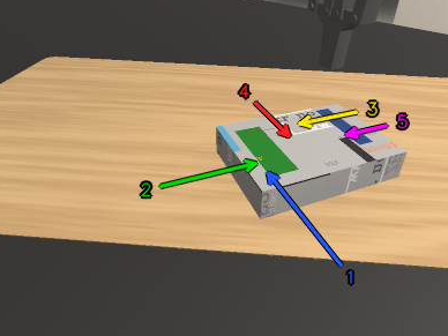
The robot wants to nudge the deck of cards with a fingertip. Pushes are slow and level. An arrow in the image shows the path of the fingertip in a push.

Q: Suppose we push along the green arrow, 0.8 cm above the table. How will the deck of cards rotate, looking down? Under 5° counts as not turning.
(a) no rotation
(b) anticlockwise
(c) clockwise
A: a
